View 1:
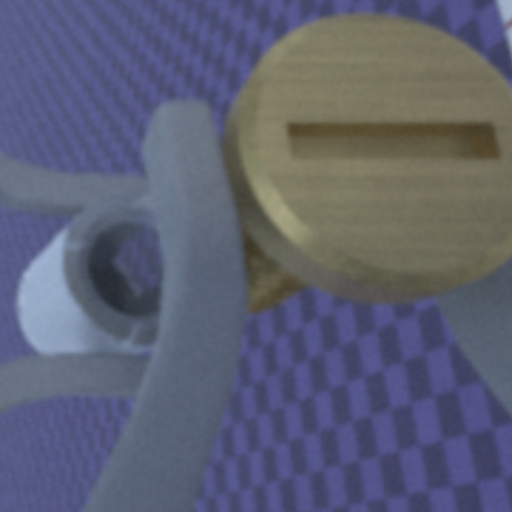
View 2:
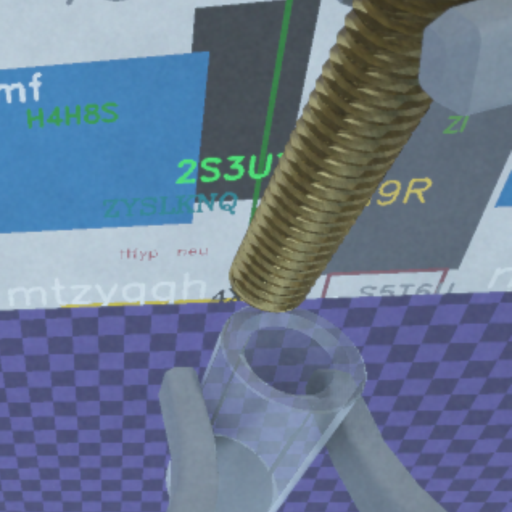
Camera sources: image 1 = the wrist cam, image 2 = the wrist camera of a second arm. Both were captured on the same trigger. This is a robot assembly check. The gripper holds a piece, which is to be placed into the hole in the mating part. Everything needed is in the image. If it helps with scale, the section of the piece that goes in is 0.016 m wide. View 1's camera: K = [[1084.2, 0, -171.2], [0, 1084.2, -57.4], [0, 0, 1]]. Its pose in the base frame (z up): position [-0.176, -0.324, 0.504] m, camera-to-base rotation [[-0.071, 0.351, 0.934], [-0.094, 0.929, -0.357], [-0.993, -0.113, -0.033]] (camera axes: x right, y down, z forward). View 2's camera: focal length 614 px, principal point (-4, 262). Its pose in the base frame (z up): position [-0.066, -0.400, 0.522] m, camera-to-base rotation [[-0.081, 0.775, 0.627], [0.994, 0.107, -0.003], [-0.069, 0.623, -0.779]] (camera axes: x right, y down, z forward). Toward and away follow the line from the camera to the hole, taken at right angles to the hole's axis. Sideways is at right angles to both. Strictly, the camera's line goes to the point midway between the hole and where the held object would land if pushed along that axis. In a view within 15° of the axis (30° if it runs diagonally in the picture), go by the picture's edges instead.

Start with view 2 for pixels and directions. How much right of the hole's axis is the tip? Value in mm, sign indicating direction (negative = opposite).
-9.7

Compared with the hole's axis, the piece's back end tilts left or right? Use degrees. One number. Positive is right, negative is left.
+4

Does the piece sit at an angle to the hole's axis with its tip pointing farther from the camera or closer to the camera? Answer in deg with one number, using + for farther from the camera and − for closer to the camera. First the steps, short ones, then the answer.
If it were straight, the piece would be seen about 49° from end-on
It's seen about 43° from end-on
Its back end leans 49 - 43 = 6° closer to the camera, so its tip points farther from the camera
So: +6

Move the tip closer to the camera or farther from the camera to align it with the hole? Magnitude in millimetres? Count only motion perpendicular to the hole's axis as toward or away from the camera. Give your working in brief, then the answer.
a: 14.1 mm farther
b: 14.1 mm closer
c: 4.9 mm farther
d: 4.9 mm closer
View 2: tip at (265, 283), hole at (292, 352)
View 1: tip at (239, 268), hole at (137, 266)
Let g be the gap along the axis, d the offset away from view 2's camera, and s the offset to the right in view 2
s ≈ -9.7 mm
In view 2 it looks 10.5 mm out along the axis: 0.7 g + 0.71 d + 0.04 s = 10.5
In view 1 it looks 9.2 mm across the axis (down is positive): 0.92 d + 0.39 s = 9.2
Solving: g = 1.2 mm, d = 14.1 mm
So: b
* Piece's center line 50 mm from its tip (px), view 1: (315, 204)
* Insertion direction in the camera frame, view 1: [0.02, 0.43, 0.90]
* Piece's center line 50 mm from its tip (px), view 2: (380, 74)
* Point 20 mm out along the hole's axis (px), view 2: (332, 278)
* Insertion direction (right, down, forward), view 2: [0.00, 0.72, 0.70]
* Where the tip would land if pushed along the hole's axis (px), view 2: (264, 286)
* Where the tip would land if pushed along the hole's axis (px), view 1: (237, 269)

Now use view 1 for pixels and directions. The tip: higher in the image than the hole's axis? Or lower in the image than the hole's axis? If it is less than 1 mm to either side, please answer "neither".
Lower

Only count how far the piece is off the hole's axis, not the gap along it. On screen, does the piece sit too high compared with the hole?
No
